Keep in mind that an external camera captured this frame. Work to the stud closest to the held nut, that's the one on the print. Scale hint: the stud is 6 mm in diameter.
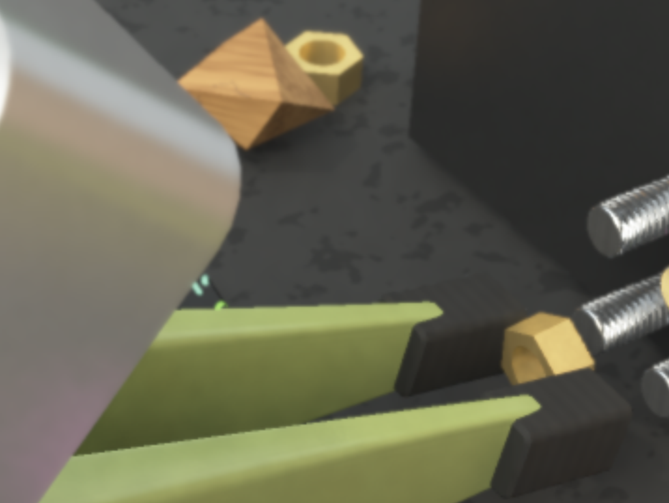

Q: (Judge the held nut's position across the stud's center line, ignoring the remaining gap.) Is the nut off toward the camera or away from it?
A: toward

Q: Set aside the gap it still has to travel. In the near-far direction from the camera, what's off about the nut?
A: It's too near the camera.

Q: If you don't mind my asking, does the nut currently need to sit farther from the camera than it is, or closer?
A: farther

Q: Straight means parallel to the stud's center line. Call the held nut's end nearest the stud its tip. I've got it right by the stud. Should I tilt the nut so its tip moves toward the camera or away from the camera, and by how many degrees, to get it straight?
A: Tip away from the camera, 4°

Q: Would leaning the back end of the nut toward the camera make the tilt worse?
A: No

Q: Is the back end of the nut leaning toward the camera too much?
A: No

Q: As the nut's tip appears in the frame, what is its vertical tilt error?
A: Tip tilted up

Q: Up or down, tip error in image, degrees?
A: Up 2°

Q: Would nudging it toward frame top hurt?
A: No
